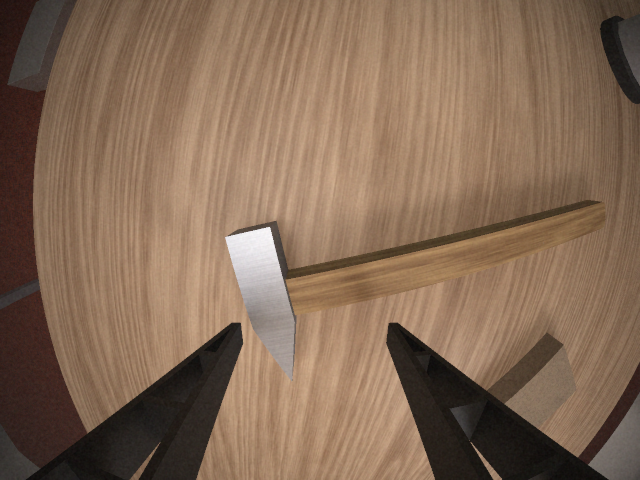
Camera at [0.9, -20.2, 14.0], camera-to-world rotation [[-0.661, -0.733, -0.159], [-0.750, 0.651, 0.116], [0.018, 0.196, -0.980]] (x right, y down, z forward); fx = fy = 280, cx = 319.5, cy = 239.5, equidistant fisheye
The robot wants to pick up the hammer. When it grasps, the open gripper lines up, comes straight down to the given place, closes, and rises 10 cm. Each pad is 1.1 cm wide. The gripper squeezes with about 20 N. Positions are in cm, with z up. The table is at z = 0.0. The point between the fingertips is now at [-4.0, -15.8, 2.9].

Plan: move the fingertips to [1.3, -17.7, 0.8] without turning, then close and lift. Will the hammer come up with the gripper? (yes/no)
no

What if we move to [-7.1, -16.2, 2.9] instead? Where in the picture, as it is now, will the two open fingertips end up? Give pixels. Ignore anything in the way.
[294, 368] and [427, 362]

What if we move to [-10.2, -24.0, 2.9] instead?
[457, 311] and [549, 299]

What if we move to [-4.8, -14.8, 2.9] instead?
[239, 354] and [379, 354]

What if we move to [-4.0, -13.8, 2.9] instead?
[216, 354] and [354, 358]

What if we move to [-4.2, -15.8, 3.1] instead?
[244, 337] and [390, 337]

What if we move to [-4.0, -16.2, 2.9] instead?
[248, 328] and [394, 327]
